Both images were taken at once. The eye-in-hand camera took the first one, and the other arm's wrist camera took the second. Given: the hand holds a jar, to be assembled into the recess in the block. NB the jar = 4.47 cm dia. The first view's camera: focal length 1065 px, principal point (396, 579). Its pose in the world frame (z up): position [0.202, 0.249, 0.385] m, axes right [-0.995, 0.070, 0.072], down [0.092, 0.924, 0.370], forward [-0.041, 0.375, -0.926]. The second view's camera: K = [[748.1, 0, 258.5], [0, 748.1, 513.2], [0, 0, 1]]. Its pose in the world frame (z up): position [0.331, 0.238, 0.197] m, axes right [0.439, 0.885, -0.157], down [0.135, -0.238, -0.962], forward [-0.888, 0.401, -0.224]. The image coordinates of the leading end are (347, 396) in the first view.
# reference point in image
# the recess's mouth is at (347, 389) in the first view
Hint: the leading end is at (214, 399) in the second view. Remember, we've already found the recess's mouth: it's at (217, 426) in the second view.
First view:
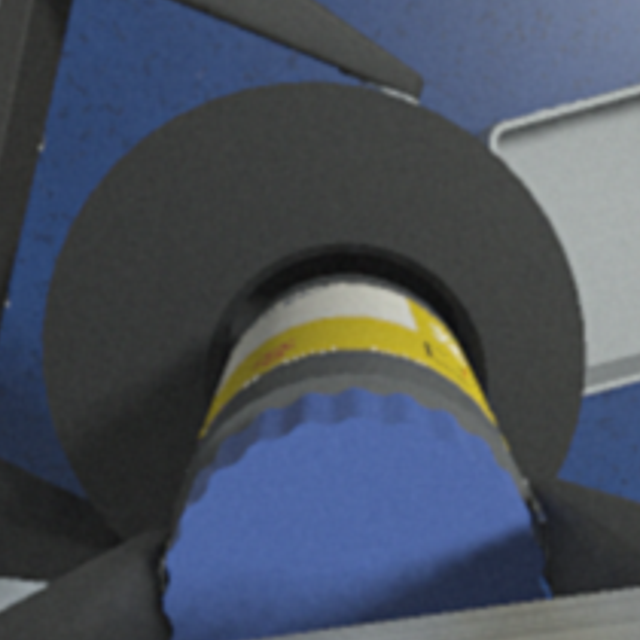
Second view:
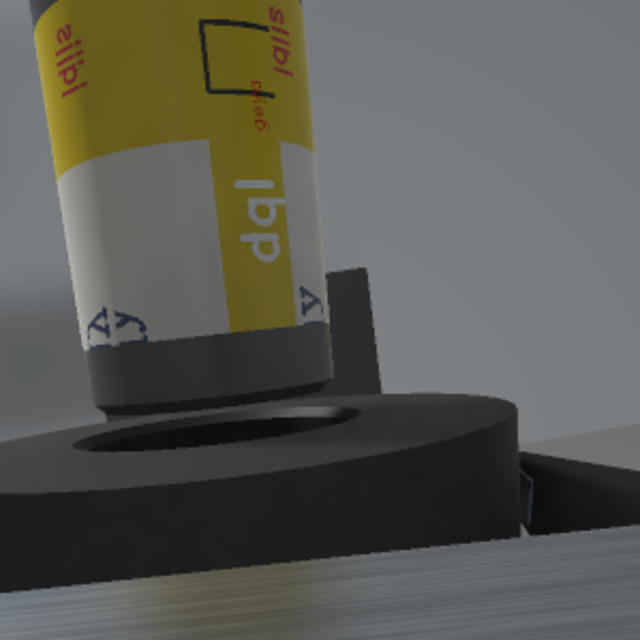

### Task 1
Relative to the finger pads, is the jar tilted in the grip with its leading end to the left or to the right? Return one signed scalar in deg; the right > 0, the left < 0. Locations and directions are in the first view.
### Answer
+0.2

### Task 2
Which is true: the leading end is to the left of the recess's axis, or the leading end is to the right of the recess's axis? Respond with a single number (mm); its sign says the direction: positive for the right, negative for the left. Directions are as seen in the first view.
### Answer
0.0

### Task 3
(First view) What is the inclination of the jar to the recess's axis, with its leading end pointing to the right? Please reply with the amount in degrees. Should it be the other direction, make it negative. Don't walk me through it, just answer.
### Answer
+0.1
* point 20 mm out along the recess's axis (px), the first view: (348, 418)
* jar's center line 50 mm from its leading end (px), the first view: (351, 486)
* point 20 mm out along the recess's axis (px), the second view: (204, 317)
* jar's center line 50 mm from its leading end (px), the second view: (179, 108)
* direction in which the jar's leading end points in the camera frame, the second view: [0.11, 0.97, 0.22]
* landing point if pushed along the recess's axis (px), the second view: (218, 426)
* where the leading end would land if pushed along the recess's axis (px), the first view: (347, 390)
